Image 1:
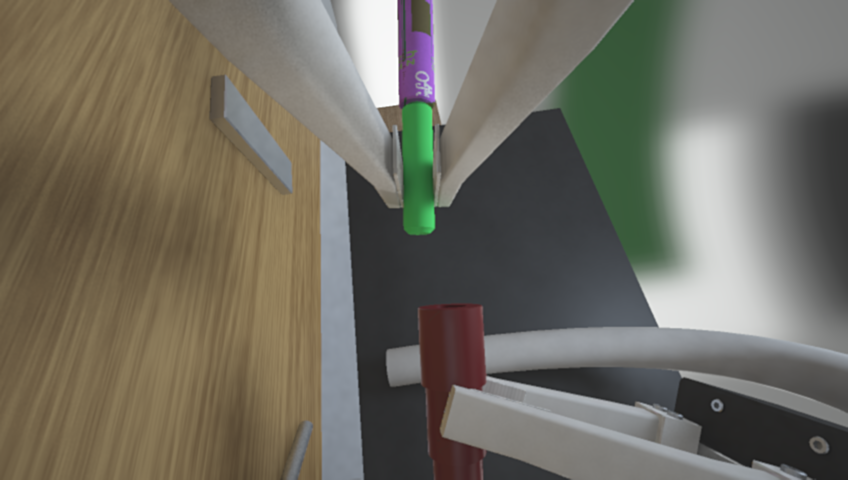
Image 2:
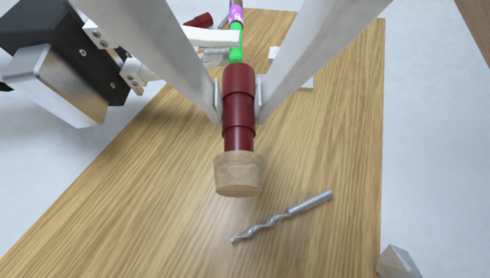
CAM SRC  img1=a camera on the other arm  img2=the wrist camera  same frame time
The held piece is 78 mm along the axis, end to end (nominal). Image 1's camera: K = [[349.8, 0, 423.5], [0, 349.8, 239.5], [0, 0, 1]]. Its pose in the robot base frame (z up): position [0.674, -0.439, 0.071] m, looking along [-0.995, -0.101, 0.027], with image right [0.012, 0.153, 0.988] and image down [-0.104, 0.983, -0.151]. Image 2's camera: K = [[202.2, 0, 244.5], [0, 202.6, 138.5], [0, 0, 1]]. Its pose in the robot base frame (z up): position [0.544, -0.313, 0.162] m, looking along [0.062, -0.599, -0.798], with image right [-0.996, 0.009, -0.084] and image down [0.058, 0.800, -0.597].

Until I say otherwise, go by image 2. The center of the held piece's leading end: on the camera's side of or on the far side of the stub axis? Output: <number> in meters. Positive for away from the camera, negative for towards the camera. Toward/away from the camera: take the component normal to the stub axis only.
-0.010
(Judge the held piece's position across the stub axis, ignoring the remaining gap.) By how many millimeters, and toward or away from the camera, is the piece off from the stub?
10 mm toward the camera.
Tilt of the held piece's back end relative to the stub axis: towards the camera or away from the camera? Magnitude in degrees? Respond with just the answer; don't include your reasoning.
Towards, 1°
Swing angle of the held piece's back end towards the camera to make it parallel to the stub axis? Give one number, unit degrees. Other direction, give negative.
-1
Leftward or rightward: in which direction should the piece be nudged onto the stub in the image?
Leftward
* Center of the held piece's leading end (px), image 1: (449, 306)
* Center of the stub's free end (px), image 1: (419, 233)
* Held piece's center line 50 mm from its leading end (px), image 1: (457, 462)
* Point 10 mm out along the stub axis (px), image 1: (419, 263)
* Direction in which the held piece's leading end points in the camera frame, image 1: [-0.04, -0.99, 0.11]
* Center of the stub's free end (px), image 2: (235, 62)
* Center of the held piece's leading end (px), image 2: (238, 75)
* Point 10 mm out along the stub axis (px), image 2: (235, 71)
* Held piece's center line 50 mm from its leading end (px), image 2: (238, 140)
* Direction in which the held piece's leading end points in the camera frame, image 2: [-0.02, -0.86, 0.51]
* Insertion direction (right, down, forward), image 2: [-0.02, -0.87, 0.49]
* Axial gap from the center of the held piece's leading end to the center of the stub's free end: 0.025 m
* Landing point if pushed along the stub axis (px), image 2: (238, 51)
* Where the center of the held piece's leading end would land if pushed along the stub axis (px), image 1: (447, 234)
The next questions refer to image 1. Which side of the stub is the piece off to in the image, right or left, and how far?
Right, 10 mm
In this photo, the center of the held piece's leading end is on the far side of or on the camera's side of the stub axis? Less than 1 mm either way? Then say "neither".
Far side
